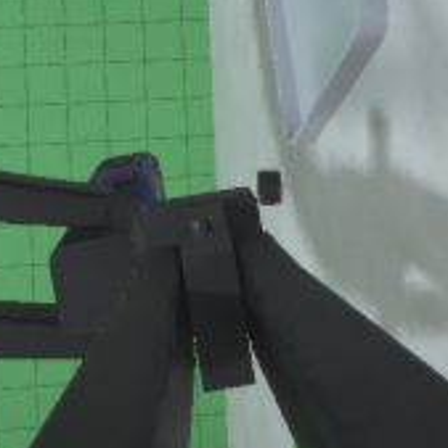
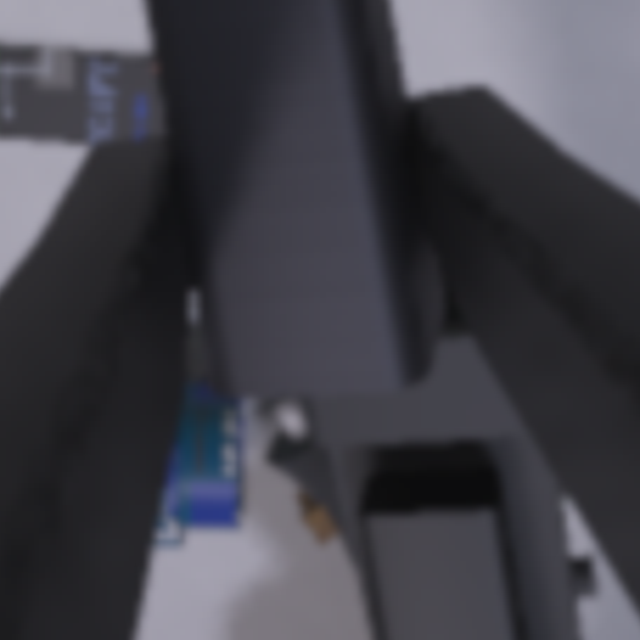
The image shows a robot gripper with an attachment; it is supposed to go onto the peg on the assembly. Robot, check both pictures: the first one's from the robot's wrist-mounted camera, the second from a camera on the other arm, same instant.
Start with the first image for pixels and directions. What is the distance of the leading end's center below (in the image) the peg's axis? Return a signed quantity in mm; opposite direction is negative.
-9
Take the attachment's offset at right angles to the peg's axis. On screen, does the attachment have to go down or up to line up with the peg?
Down
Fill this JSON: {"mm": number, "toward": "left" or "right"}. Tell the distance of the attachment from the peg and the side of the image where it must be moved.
{"mm": 25, "toward": "left"}
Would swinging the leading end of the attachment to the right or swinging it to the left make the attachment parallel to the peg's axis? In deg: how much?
0 deg
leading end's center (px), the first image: [205, 249]
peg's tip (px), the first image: [97, 284]
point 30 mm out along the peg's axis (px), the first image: [81, 329]
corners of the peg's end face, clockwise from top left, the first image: [45, 248], [132, 231], [149, 320], [61, 337]
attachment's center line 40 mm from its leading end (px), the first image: [215, 307]
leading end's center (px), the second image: [417, 286]
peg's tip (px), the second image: [330, 342]
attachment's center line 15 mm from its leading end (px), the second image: [441, 421]
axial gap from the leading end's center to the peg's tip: 6 mm
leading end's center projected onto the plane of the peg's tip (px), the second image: [408, 231]
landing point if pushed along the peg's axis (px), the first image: [203, 243]
